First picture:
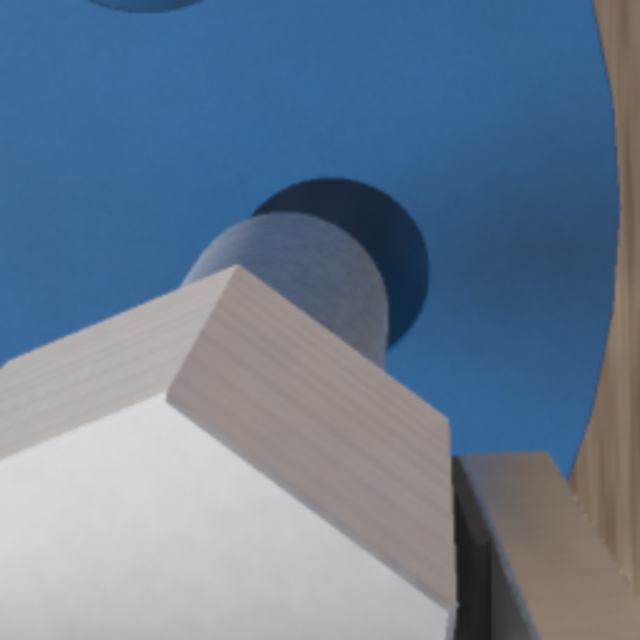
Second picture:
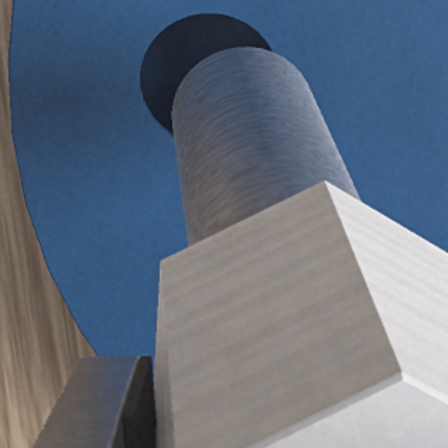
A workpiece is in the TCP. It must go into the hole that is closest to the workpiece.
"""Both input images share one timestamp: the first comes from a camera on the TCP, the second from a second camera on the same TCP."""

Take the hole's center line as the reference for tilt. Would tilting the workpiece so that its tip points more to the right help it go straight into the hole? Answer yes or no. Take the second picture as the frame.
yes

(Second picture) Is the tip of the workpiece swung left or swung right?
It's swung left.

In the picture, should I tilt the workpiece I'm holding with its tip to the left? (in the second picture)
No

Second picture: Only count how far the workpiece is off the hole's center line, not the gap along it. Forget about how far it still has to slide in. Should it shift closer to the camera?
Yes

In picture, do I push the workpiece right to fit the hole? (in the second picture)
No

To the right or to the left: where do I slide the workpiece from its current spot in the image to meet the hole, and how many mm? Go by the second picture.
To the left, 6 mm

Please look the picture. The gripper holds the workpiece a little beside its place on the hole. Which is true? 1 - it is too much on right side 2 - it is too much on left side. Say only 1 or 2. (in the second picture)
1

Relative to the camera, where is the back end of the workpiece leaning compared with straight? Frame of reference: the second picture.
Away from the camera

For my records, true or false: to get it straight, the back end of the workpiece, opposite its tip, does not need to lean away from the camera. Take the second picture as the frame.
True
